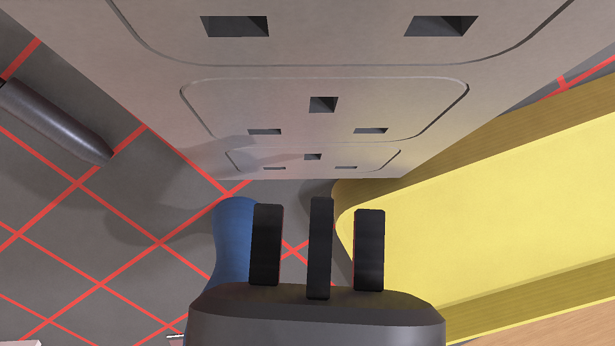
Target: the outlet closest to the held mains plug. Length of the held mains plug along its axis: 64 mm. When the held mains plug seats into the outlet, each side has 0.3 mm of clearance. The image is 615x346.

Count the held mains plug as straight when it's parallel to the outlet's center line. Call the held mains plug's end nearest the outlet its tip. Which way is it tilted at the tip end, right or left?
right

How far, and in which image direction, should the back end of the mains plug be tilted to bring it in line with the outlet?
4° to the right

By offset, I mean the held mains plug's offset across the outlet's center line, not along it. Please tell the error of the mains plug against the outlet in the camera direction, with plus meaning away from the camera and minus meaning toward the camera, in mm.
+7.7 mm
